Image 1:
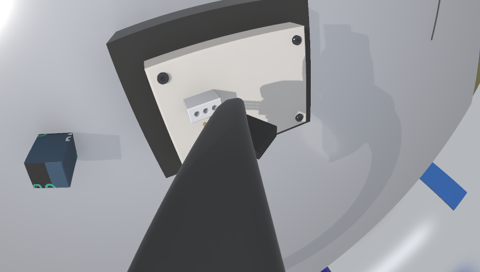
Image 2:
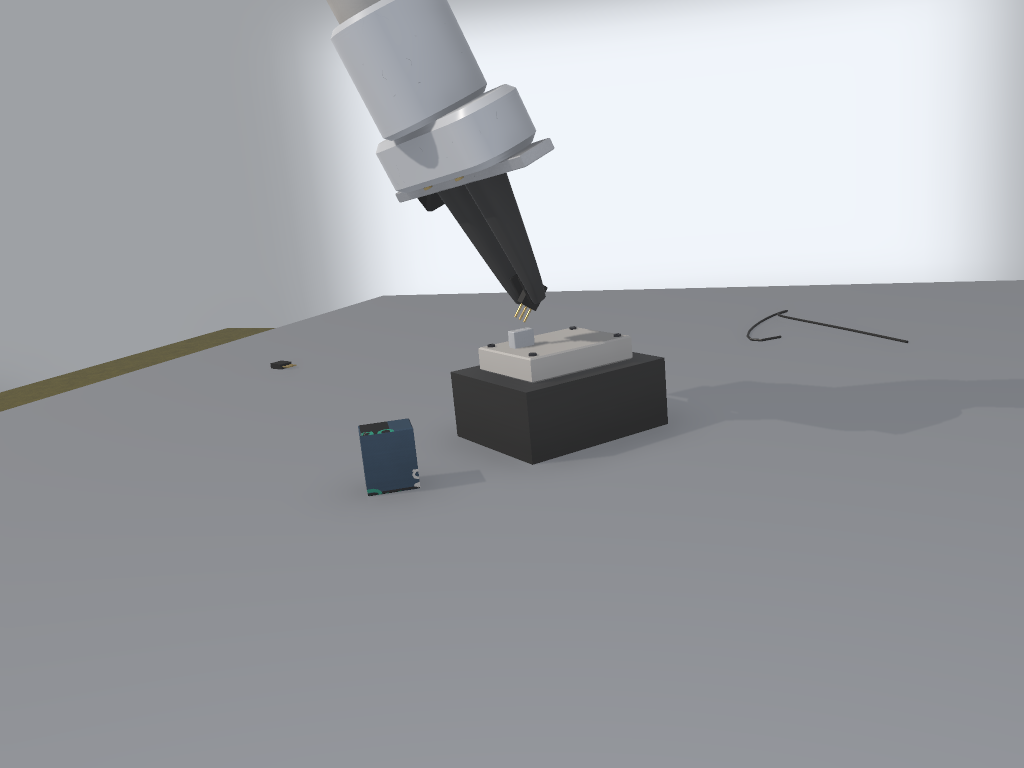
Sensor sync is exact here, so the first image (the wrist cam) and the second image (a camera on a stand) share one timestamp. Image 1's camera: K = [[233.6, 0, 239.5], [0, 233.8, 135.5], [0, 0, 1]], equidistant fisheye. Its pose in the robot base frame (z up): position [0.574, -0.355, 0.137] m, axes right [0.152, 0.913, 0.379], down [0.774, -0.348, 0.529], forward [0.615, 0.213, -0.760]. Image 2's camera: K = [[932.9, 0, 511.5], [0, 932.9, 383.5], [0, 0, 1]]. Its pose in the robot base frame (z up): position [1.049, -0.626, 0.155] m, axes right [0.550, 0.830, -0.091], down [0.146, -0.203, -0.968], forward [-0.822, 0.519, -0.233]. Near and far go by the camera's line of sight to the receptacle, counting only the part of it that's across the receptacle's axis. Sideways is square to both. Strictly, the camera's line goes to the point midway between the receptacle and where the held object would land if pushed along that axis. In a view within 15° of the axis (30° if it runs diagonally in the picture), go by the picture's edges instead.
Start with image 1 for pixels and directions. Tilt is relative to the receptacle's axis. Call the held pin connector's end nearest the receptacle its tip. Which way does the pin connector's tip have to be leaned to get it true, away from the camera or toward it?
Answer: Away

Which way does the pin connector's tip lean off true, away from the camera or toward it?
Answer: Toward

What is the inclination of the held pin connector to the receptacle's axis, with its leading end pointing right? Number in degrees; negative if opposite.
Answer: -29.6

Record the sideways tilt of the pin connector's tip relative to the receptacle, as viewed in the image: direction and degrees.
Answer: Left, 29.6°
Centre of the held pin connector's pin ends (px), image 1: [210, 117]
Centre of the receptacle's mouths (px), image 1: [206, 111]
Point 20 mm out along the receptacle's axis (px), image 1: [223, 140]
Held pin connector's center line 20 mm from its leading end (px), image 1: [259, 138]
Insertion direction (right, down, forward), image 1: [-0.38, -0.53, 0.76]
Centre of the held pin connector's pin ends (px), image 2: [519, 319]
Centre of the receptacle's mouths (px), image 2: [520, 329]
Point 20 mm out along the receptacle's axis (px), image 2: [517, 294]
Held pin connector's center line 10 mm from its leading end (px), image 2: [527, 303]
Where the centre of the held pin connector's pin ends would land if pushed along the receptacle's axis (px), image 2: [520, 329]
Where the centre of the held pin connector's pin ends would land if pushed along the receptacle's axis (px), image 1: [206, 110]
